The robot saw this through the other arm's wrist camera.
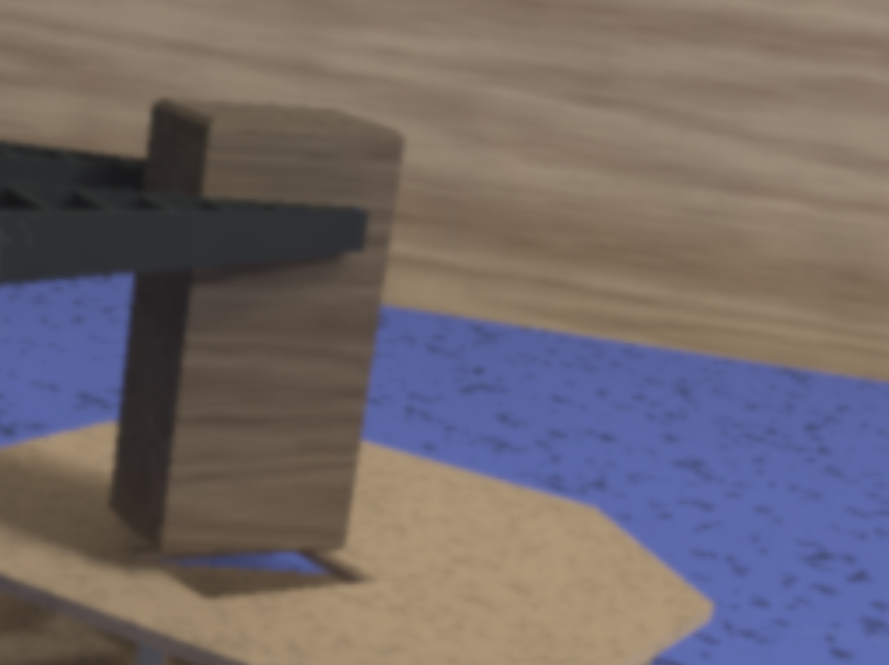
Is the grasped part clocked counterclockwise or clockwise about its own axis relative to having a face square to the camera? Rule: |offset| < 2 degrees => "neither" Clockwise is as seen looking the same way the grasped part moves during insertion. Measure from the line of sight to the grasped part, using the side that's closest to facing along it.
Counterclockwise
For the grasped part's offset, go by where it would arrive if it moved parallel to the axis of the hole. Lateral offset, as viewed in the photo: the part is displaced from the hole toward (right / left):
Left
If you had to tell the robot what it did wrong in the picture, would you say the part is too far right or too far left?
I'd say it's too far left.
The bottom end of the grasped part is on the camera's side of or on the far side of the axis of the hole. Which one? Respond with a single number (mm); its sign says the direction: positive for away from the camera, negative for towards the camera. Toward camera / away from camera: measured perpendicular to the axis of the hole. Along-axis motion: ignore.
1.3
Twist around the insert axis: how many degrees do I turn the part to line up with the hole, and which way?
10°, counterclockwise
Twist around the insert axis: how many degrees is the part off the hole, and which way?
10°, clockwise
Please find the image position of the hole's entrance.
(252, 564)
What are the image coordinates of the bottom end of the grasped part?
(225, 533)
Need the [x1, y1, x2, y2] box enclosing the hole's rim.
[131, 535, 372, 596]
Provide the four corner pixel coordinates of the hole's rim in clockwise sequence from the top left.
(131, 549), (292, 535), (372, 579), (206, 596)
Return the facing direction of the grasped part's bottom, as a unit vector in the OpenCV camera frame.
[-0.11, 0.95, 0.30]
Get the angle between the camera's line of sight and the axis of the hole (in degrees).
72 degrees
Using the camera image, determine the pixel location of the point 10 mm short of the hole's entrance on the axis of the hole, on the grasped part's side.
(260, 508)
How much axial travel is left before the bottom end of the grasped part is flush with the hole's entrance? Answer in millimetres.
4.3 mm
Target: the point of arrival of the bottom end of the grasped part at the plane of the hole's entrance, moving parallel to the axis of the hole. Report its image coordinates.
(222, 557)
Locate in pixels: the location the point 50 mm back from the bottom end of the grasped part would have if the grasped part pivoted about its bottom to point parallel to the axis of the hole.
(266, 243)
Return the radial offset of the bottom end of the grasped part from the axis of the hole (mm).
5.4 mm
